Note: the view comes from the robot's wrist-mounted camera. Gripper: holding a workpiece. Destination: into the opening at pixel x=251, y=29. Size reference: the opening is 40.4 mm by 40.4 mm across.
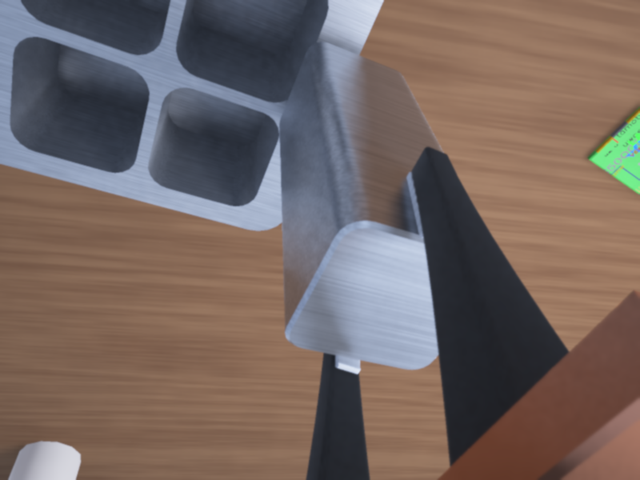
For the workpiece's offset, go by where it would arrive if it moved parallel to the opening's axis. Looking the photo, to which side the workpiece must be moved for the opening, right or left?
Left
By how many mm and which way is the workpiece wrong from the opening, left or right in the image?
24.2 mm right
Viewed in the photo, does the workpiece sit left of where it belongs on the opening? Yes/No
No
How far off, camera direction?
24.1 mm too far from the camera.
